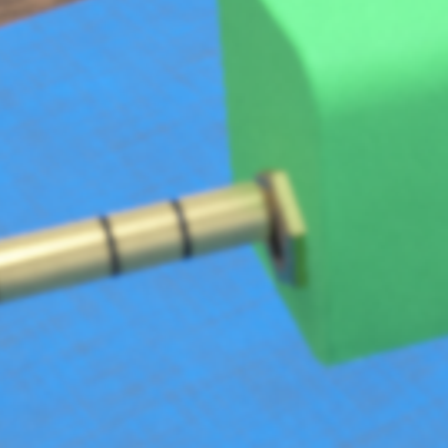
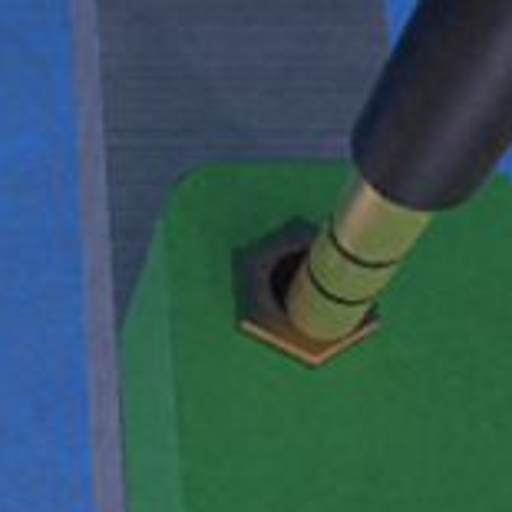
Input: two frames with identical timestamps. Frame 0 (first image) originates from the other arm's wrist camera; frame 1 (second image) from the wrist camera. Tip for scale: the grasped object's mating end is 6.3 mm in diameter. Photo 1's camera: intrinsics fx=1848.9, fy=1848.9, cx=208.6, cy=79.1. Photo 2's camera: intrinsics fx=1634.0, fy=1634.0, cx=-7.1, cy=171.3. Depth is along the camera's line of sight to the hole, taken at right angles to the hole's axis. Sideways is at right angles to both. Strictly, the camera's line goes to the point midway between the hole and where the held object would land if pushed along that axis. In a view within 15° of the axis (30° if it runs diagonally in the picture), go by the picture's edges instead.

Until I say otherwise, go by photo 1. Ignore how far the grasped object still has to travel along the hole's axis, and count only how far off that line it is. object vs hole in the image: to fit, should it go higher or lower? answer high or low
low
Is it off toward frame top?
Yes
